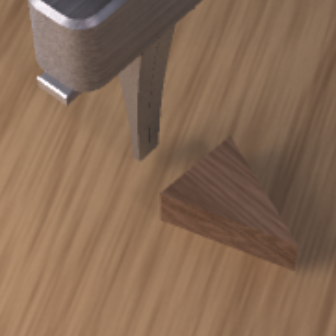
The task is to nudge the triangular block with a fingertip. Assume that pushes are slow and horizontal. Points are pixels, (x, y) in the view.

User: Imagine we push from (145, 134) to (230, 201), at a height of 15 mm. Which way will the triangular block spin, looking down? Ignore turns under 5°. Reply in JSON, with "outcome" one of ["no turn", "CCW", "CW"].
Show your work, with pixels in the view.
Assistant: In the view, it goes mostly right.
The center of mass is at (228, 204).
The push's line passes through the center of mass.
Pushing right, through the center of mass, slides it with almost no turn.
Answer: {"outcome": "no turn"}
